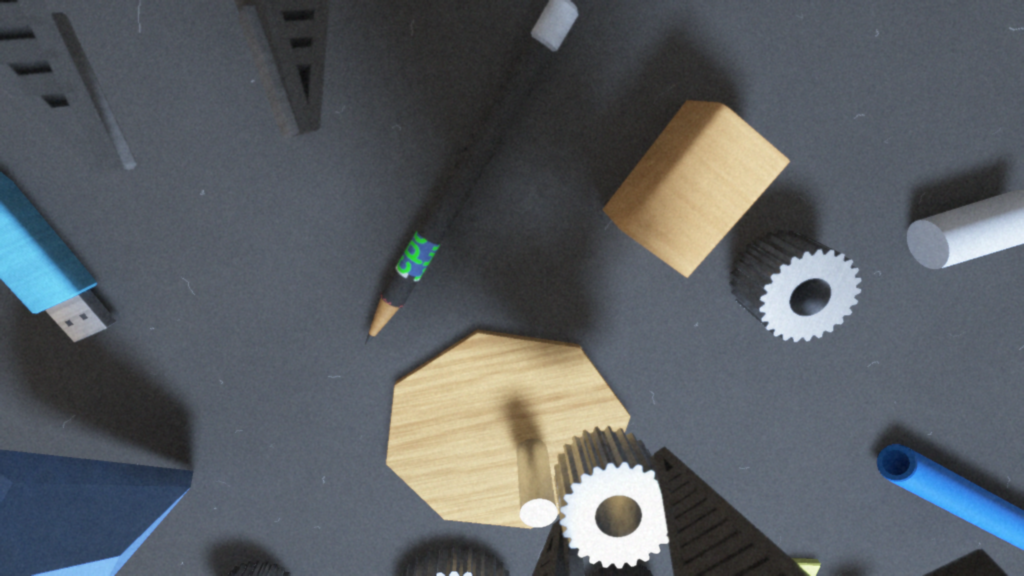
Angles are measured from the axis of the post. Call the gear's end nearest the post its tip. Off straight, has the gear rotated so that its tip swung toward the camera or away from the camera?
Away from the camera

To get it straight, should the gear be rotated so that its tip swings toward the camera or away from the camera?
Toward the camera

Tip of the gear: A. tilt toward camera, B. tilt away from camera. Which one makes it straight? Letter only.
A

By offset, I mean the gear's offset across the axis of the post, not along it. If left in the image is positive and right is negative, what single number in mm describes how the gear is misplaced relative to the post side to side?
-20.9 mm

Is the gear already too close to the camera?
Yes

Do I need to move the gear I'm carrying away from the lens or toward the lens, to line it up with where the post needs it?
I need to move it away from the lens.

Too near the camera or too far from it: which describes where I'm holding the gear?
Too near the camera.
